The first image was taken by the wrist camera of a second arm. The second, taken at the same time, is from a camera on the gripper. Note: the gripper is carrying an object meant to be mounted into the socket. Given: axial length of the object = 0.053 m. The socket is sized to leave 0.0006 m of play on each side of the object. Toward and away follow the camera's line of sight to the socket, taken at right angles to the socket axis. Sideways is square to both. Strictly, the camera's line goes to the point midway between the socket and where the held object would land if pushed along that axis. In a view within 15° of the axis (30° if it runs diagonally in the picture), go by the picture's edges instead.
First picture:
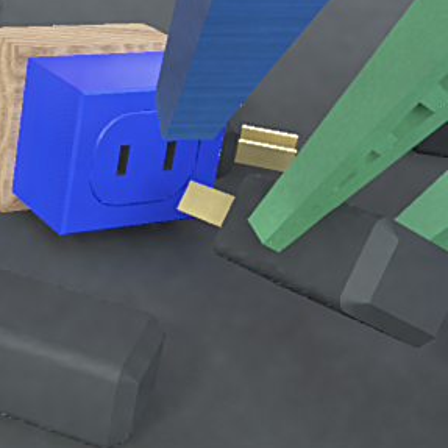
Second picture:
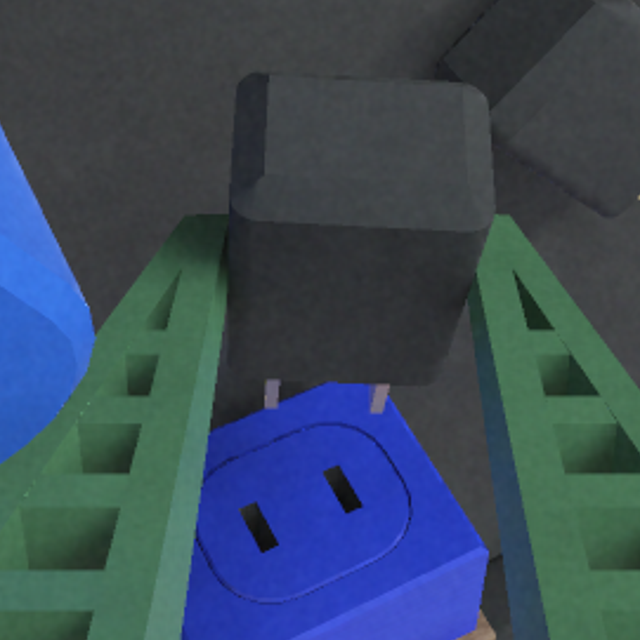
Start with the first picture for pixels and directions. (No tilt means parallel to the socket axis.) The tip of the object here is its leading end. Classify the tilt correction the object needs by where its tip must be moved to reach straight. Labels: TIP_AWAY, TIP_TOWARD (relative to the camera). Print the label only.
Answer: TIP_TOWARD

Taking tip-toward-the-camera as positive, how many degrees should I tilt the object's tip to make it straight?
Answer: 6 degrees

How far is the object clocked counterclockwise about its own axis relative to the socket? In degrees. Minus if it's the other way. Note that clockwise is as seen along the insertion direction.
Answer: -27

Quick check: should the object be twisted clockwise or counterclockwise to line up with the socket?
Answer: counterclockwise

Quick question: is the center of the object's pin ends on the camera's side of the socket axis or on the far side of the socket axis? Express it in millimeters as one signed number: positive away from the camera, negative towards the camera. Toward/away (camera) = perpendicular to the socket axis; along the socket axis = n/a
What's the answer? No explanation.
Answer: -3

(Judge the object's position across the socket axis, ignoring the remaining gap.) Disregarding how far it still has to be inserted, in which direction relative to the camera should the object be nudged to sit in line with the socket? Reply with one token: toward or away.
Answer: away

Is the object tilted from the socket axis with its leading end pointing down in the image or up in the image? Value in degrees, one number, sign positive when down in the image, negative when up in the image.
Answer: 9

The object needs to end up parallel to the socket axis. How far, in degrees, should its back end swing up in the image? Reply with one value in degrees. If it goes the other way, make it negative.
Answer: -9
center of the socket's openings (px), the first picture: [146, 158]
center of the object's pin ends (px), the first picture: [207, 207]
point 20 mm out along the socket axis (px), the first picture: [200, 193]
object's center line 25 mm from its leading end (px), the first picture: [294, 241]
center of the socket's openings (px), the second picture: [300, 507]
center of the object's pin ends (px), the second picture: [323, 388]
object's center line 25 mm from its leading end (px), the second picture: [340, 286]
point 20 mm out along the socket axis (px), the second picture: [296, 427]
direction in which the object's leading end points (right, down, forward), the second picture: [-0.09, 0.54, 0.84]
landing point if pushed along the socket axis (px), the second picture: [326, 500]
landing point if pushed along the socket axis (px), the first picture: [133, 157]

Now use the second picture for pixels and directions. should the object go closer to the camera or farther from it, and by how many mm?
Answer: closer to the camera, 1 mm

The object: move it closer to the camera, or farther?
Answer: Closer
